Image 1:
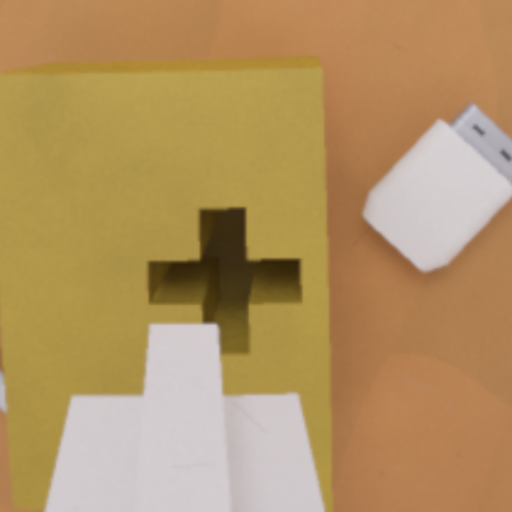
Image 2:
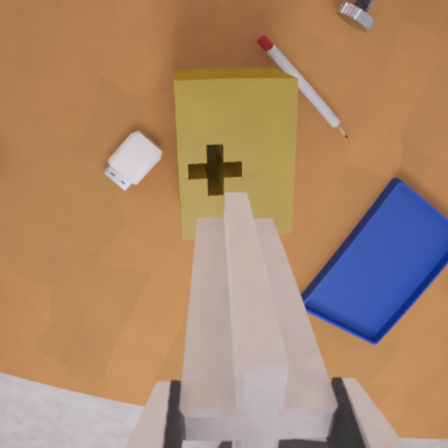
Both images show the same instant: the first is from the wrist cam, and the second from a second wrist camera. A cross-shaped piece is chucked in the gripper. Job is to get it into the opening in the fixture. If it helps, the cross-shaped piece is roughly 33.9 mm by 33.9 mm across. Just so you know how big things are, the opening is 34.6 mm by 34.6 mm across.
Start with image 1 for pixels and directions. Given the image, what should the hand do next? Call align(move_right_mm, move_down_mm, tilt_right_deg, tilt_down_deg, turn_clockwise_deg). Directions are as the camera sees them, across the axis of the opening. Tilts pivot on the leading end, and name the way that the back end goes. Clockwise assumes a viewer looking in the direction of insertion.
align(-0.1, -2.0, -6, -5, -2)
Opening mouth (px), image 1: (224, 282)
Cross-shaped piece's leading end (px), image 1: (185, 421)
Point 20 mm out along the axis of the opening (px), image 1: (217, 304)
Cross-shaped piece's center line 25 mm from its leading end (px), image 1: (185, 499)
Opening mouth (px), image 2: (215, 170)
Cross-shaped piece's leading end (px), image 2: (234, 227)
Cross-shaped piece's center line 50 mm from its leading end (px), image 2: (241, 277)
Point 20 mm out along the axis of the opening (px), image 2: (218, 181)
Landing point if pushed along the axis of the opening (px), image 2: (215, 167)
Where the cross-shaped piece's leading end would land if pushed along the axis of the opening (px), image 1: (224, 291)
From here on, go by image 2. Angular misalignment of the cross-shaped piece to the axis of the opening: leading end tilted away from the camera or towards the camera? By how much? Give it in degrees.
Away, 7°
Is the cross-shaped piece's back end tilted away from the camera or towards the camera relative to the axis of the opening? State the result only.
Towards
